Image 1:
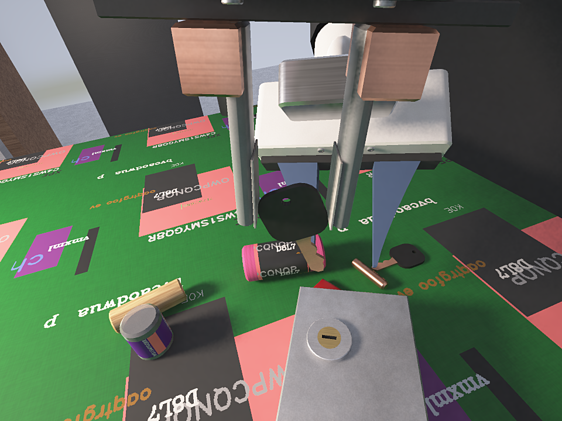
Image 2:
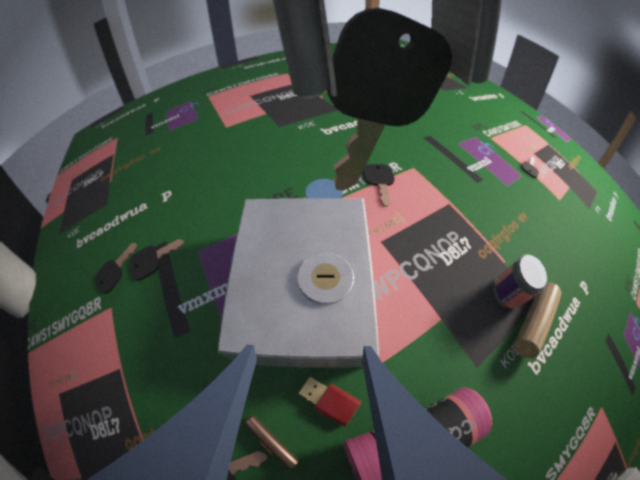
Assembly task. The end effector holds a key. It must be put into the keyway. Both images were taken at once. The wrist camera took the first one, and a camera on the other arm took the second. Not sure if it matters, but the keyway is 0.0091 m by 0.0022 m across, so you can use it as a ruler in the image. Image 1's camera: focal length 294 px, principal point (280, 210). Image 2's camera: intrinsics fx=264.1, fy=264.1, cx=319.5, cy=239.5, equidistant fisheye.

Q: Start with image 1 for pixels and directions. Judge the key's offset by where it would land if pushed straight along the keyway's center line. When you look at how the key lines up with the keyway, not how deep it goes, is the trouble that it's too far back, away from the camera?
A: Yes
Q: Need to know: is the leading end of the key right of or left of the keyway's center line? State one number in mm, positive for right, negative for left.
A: -3.4
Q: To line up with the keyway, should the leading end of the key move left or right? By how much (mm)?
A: right, 3.4 mm
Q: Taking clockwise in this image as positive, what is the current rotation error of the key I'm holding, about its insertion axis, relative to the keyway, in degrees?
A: -10°
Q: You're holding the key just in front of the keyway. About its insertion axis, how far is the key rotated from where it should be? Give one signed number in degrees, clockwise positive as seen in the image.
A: -10°
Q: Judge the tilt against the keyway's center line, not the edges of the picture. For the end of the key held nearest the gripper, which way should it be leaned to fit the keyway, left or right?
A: right
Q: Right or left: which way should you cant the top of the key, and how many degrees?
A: Right, 16 degrees
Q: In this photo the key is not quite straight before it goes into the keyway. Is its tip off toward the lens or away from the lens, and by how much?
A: Away from the lens, 2°
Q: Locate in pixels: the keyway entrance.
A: (329, 337)
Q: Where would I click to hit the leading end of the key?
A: (320, 269)
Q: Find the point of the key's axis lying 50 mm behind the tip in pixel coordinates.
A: (283, 194)
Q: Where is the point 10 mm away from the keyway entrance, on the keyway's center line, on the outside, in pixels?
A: (328, 328)
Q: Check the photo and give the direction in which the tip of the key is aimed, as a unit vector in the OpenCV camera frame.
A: [0.38, 0.74, 0.56]
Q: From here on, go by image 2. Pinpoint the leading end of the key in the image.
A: (339, 188)
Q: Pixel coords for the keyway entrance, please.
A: (325, 276)
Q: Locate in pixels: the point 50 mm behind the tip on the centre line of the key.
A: (409, 30)
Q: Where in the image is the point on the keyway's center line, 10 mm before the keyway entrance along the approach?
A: (325, 266)
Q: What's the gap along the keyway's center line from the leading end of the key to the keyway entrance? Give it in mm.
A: 62.2 mm
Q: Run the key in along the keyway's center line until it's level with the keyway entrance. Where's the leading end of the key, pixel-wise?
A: (332, 277)
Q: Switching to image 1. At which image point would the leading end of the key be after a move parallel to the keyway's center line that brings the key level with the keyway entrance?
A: (323, 335)
